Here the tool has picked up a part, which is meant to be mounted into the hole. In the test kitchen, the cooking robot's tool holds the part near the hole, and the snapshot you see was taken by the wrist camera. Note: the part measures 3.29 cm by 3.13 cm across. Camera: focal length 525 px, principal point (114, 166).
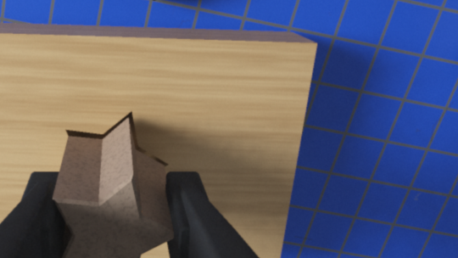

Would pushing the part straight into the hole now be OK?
Yes. It's lined up and straight, so guide it straight in.
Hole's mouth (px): (111, 163)
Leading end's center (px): (111, 164)
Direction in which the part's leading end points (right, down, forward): [0.00, -0.38, 0.93]
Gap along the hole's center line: 1.3 mm
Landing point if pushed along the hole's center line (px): (111, 163)
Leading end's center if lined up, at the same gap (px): (111, 164)
